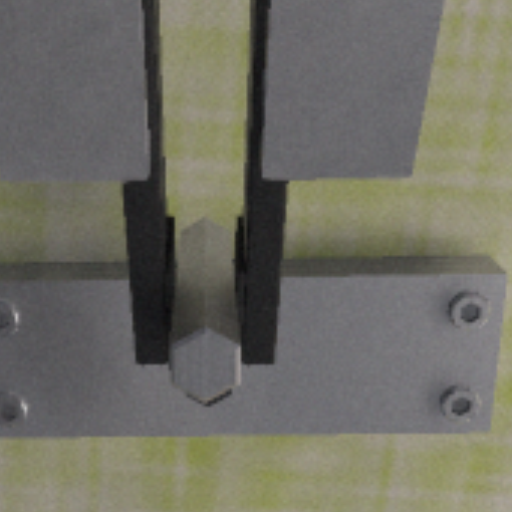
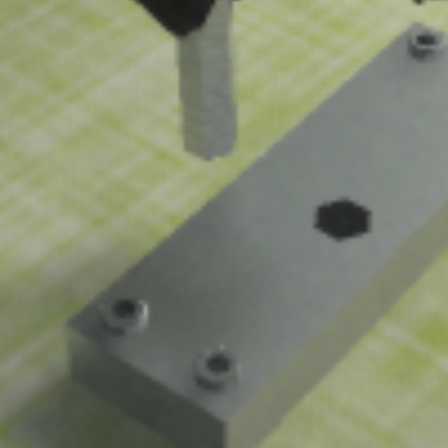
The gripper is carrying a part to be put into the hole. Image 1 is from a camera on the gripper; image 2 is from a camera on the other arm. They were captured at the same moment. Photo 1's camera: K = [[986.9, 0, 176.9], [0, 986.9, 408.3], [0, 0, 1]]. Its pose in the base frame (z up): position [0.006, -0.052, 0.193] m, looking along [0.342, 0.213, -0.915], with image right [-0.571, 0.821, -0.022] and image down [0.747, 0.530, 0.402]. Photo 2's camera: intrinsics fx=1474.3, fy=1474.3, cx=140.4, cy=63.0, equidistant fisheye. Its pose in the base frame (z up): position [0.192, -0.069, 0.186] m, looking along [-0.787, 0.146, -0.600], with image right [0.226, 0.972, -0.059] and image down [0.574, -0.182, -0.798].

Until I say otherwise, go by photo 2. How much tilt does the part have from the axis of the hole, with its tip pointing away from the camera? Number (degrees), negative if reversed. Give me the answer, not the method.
0
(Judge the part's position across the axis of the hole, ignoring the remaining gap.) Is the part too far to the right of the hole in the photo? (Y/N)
N
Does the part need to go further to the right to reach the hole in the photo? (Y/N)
Y
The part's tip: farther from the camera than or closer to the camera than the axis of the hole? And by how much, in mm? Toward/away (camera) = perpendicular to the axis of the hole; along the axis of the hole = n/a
Farther, 13.6 mm
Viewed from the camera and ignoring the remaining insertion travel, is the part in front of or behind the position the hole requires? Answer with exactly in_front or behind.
behind
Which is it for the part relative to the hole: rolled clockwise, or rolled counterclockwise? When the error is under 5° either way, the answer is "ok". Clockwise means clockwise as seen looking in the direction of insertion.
ok
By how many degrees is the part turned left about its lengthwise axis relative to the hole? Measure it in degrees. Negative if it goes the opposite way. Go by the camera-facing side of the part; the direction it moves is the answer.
1
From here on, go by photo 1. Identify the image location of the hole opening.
[207, 382]
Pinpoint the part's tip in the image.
[204, 243]
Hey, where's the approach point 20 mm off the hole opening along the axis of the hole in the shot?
[208, 436]
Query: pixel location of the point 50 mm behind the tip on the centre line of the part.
[205, 363]
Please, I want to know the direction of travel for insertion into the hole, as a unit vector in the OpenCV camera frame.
[0.02, -0.40, 0.92]
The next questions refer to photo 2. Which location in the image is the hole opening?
[342, 219]
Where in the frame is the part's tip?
[210, 145]
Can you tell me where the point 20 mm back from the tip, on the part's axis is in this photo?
[205, 31]
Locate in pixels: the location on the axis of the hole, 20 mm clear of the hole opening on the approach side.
[346, 105]
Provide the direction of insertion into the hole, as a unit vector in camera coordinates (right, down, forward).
[0.06, 0.80, 0.60]
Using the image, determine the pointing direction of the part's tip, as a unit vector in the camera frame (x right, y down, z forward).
[0.07, 0.80, 0.60]
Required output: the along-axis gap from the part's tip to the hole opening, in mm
1.9 mm
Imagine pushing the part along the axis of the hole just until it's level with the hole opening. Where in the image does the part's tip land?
[210, 155]
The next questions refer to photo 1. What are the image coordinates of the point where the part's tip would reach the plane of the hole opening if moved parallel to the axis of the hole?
[204, 240]
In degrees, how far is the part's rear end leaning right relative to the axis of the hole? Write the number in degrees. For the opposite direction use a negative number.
0
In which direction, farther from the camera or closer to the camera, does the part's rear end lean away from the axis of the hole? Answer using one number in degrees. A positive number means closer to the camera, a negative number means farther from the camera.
0
